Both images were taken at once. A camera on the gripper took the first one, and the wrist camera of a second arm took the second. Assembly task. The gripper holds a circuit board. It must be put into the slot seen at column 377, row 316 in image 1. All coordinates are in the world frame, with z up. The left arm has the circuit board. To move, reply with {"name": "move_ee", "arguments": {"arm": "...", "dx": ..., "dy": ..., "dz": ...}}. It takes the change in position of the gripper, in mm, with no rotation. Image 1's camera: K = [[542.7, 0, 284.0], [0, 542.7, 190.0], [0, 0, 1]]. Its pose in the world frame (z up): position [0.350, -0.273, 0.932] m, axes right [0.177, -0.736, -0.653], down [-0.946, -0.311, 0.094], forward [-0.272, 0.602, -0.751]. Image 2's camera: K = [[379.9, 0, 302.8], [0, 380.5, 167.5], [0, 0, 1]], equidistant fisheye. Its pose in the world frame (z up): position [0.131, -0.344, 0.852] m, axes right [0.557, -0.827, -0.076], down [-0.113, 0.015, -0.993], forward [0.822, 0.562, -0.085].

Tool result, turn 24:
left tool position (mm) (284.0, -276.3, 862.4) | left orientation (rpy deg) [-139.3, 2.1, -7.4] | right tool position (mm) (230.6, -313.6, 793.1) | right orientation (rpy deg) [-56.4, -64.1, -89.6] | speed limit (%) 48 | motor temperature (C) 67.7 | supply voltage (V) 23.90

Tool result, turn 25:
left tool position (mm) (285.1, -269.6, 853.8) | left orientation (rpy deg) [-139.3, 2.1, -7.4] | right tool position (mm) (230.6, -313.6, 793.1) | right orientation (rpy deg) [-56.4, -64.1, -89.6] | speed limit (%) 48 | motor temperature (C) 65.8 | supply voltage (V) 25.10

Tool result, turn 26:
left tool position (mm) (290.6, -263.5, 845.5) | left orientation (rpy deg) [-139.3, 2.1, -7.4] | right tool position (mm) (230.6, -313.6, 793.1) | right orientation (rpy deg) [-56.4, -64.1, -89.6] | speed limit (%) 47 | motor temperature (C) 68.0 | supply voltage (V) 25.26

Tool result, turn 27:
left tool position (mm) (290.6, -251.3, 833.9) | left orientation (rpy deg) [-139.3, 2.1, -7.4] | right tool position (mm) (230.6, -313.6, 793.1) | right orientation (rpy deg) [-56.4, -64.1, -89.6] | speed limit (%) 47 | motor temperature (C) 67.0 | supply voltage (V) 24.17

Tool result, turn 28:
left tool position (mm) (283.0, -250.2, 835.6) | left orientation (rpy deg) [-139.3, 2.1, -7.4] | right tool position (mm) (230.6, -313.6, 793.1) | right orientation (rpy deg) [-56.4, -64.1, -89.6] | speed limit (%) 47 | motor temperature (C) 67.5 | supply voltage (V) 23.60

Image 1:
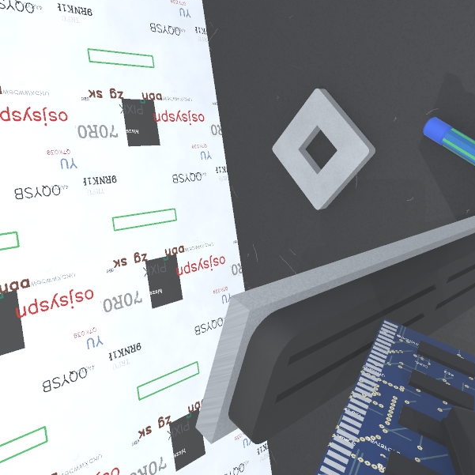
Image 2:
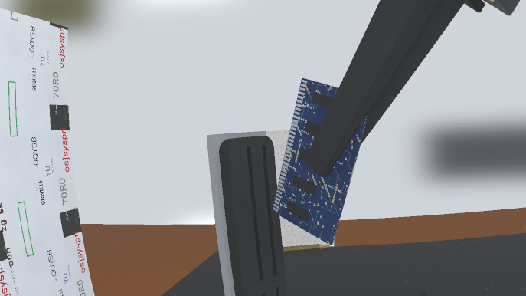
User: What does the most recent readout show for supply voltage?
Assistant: 23.60 V
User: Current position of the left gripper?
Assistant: (283.0, -250.2, 835.6)
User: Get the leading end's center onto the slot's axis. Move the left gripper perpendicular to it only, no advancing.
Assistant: {"name": "move_ee", "arguments": {"arm": "left", "dx": -2.0, "dy": 0.2, "dz": -34.4}}
